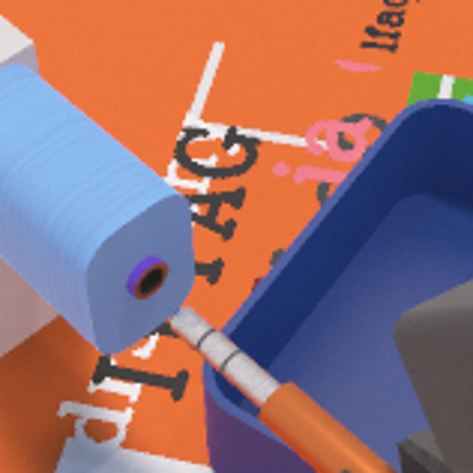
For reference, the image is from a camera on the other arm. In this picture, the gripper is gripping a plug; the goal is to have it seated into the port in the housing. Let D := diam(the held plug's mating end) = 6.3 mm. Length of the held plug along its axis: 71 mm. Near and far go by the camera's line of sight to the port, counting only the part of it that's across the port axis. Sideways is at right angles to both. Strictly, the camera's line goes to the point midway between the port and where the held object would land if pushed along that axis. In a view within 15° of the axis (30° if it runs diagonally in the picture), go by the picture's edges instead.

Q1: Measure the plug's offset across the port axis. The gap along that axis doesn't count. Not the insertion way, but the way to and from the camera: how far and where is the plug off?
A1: 4.4 mm too far from the camera
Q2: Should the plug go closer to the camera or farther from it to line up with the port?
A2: Closer
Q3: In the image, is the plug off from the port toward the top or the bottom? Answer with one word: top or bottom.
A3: bottom
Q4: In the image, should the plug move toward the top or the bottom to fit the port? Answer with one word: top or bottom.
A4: top
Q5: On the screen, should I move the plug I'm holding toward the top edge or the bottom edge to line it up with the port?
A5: top
